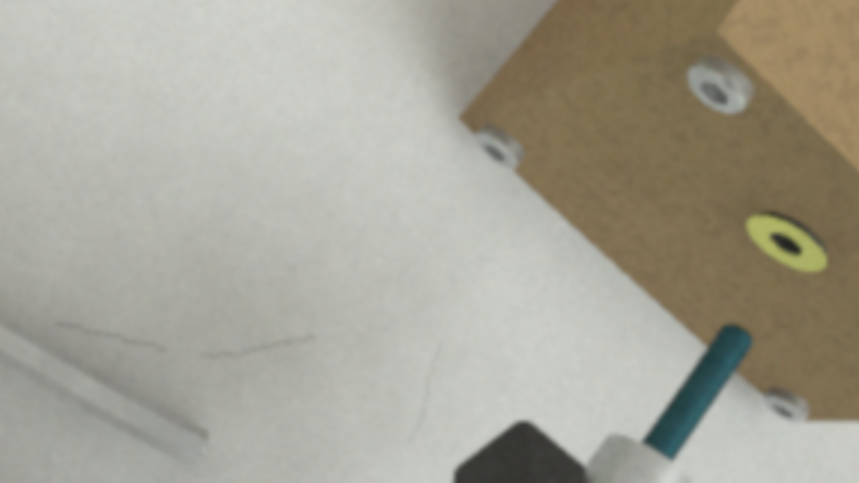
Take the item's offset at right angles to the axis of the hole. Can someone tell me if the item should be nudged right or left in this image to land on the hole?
It should be nudged left.
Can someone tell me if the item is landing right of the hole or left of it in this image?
It's landing right of it.
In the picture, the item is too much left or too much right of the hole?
Too much right
